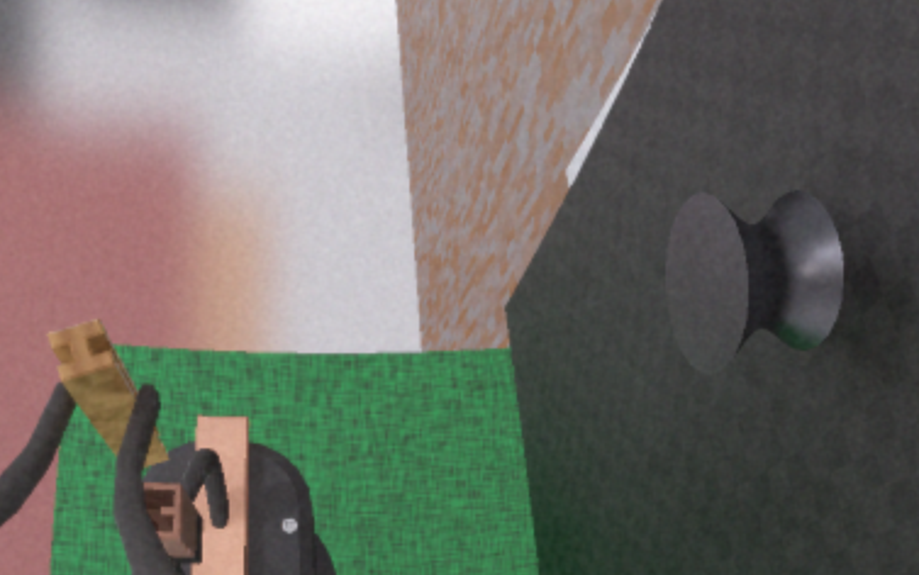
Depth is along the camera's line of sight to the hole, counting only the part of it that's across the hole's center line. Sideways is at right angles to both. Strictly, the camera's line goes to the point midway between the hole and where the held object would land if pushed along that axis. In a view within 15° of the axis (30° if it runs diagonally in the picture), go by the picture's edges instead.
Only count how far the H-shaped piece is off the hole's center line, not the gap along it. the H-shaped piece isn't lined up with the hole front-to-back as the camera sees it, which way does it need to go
forward, toward the camera
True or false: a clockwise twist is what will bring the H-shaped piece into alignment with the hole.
True
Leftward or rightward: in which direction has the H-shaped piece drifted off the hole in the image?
Rightward
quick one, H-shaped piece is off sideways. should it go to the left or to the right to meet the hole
to the left
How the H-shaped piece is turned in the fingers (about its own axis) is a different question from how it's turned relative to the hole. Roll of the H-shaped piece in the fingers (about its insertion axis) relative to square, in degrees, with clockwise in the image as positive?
-23°
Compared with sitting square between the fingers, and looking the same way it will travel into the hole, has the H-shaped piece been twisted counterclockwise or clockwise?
counterclockwise
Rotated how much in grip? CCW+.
+23°
